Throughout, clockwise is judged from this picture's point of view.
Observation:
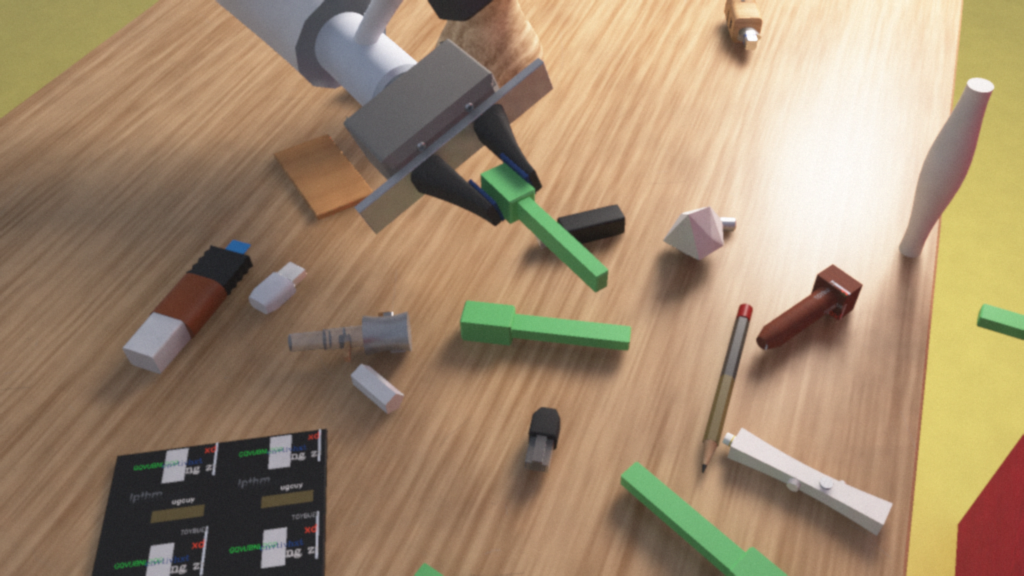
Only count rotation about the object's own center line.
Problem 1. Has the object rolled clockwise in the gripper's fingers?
Yes
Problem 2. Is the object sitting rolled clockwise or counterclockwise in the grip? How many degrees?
20° clockwise
